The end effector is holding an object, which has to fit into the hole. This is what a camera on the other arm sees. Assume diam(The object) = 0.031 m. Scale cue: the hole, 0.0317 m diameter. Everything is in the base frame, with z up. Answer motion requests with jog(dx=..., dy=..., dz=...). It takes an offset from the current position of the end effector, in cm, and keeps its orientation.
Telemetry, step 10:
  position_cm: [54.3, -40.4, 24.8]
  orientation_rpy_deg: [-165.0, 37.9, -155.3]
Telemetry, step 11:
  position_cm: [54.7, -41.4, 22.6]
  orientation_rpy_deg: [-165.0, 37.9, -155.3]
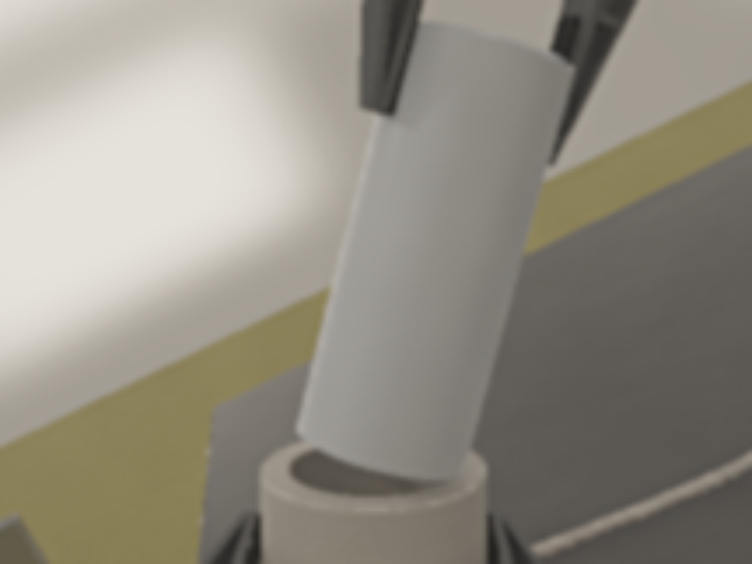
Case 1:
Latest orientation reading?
[-165.0, 37.9, -155.3]
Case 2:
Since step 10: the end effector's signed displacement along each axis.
[0.4, -1.0, -2.2]
